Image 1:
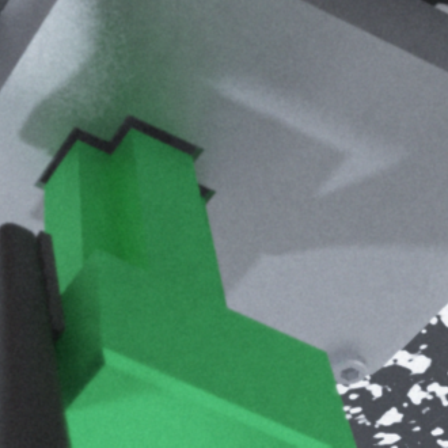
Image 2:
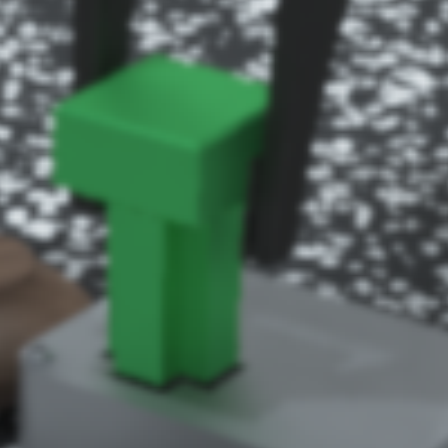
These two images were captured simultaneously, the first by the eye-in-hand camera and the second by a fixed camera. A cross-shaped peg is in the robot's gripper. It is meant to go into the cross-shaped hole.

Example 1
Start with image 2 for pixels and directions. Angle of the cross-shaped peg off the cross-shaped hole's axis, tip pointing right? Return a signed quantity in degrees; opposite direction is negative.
0

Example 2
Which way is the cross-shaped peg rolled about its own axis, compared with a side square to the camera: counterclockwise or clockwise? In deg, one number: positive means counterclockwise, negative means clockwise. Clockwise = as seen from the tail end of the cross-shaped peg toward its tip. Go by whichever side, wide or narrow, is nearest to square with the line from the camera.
-35

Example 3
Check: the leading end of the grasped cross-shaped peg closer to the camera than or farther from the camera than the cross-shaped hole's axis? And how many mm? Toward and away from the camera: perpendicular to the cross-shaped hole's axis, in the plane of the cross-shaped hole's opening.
Farther, 0.2 mm

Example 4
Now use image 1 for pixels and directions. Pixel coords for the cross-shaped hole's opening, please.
[124, 188]

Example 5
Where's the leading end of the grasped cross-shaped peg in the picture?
[123, 188]

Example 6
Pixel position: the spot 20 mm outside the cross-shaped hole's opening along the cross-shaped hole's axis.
[133, 274]

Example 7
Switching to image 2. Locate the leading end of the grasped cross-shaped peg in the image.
[172, 358]

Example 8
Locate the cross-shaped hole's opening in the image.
[173, 360]

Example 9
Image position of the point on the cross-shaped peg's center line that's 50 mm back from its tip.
[175, 124]

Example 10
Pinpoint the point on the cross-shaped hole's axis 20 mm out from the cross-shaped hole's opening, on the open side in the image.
[175, 268]

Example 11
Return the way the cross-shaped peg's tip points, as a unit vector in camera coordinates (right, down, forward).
[0.00, 0.89, 0.46]

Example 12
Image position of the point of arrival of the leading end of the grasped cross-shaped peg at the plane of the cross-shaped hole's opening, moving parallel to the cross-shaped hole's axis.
[172, 359]

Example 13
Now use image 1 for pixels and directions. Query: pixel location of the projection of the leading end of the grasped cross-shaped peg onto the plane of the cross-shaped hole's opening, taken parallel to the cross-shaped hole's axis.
[123, 187]
